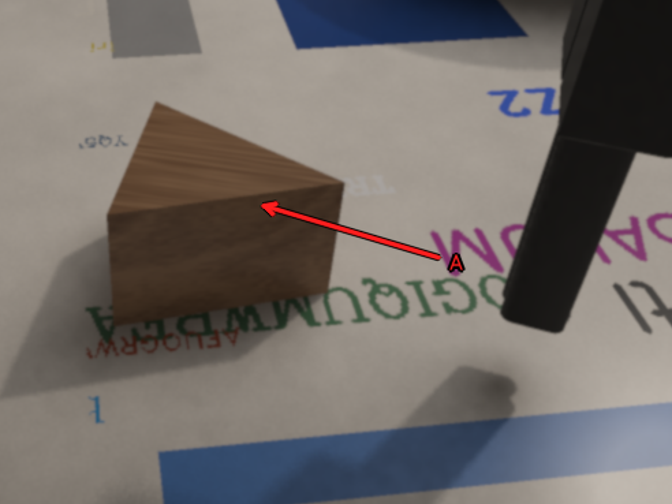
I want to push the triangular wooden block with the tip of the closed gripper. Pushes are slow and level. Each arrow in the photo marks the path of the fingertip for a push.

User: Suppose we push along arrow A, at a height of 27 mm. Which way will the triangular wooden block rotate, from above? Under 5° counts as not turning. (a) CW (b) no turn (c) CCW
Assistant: c
